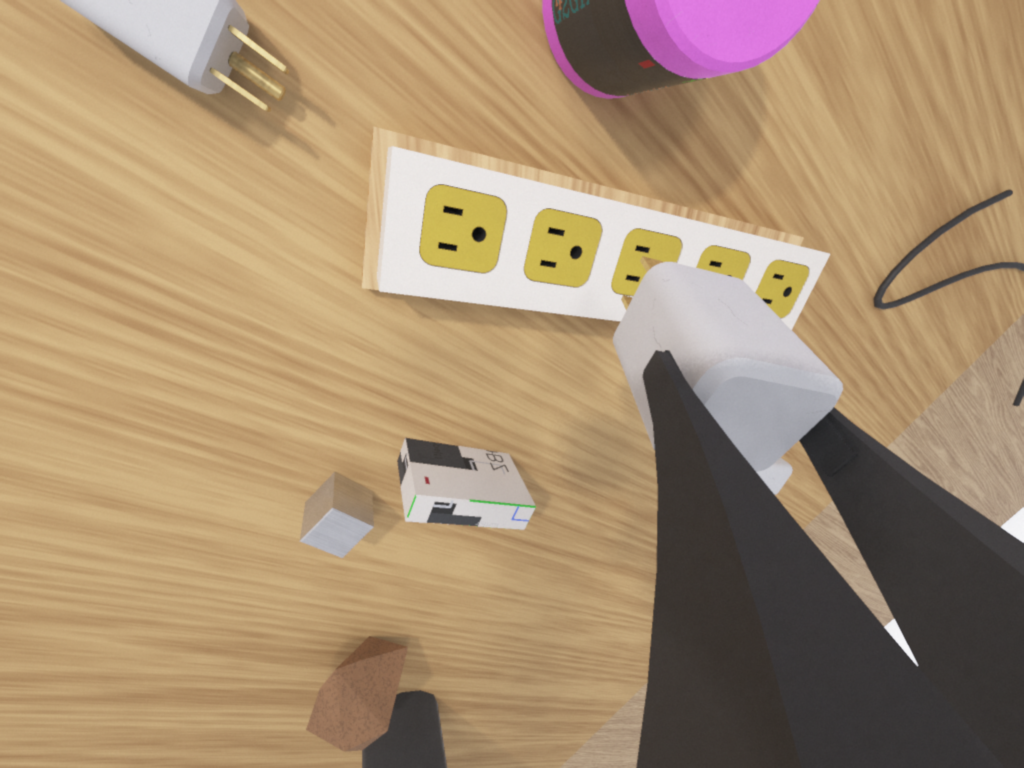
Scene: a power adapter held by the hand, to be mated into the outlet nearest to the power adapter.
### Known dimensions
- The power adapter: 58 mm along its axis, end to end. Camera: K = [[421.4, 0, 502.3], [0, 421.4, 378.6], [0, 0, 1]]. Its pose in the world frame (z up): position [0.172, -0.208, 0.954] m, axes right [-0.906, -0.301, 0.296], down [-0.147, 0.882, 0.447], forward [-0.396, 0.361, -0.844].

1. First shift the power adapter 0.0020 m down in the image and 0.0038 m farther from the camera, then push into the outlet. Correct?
No. That move goes the wrong way. Tilt the power adapter's tail end 18° up in the image and 9° farther from the camera, pivoting on its leading end. Move the power adapter 0.0020 m down in the image and 0.0038 m closer to the camera. Then slide it straight in.

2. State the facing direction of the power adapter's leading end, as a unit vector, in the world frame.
[-0.18, -0.29, -0.94]

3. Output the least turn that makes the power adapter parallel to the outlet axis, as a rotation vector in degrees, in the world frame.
[17, -11, 0]

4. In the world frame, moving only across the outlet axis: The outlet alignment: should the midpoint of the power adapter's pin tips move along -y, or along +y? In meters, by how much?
0.0017 m +y

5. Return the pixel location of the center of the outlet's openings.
(563, 250)

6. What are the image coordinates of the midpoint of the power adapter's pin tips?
(656, 284)

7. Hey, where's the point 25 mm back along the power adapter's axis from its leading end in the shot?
(686, 331)

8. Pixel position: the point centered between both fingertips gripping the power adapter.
(721, 374)

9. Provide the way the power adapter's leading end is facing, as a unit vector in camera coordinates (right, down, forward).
[-0.03, -0.65, 0.76]

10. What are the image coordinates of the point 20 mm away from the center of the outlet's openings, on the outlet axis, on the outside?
(586, 260)

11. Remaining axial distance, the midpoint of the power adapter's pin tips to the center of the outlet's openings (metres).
0.0562 m

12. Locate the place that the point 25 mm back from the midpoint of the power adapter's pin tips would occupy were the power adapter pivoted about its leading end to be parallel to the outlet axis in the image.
(718, 310)

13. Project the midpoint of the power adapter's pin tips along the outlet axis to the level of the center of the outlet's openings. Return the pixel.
(573, 248)

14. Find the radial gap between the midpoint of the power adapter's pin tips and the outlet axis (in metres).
0.0043
